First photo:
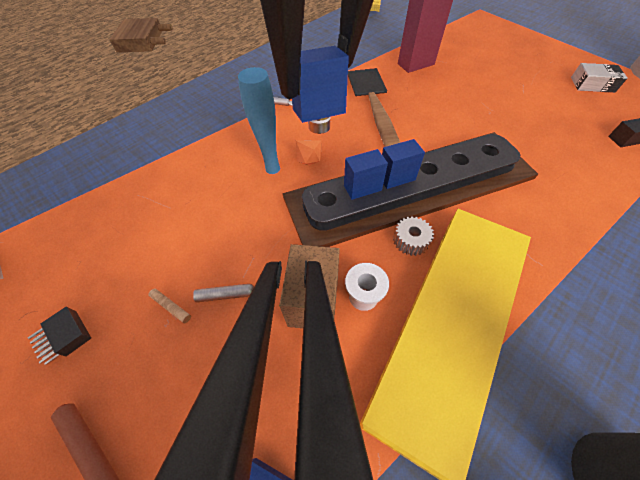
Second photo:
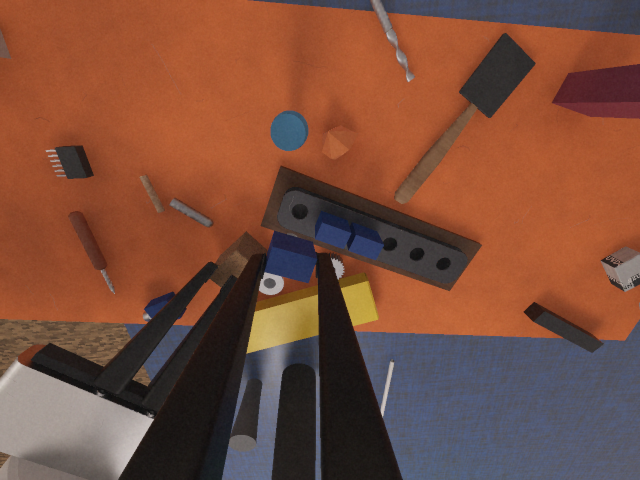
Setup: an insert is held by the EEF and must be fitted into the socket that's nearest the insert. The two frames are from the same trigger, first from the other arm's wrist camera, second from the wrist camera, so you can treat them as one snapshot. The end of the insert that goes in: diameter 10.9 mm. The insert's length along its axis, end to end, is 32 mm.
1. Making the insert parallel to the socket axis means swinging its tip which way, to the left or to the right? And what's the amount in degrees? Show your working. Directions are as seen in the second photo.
Tip at (289, 241)
30 mm back along its center line: (290, 263)
If it were straight, that would be at (285, 269)
The difference has a component of 4.8 px to the right
At about 2.09 px/mm, that's 4.8 / 2.09 = 2.3 mm
Its tail end leans asin(2.3 / 30) = 4° that way, so its tip points to the left
So: 4° right
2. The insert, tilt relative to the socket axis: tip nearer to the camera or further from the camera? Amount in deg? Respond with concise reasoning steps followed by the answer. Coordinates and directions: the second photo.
Tip at (289, 241)
30 mm back along its center line: (290, 263)
If it were straight, that would be at (285, 269)
The difference has a component of 6.0 px nearer to the camera
At about 1.8 px/mm, that's 6.0 / 1.8 = 3.3 mm
Its tail end leans asin(3.3 / 30) = 6° that way, so its tip points further from the camera
So: 6° further
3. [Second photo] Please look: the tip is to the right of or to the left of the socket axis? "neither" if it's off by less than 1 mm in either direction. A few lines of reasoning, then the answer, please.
Tip at (289, 241), socket at (300, 211)
Gap along the axis ≈ 54.9 mm
Pushed straight in, it lands at (295, 210)
Its miss has a component of 5.0 px to the left
Scale that way ≈ 1.33 px/mm
Offset = 5.0 / 1.33 = 3.8 mm
So: left
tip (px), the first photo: (319, 128)
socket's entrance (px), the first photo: (327, 198)
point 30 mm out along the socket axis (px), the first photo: (326, 164)
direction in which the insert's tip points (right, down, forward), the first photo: [0.01, 0.63, 0.77]
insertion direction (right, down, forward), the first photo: [0.01, 0.52, 0.85]
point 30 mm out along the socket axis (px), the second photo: (298, 227)
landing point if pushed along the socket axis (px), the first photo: (321, 200)
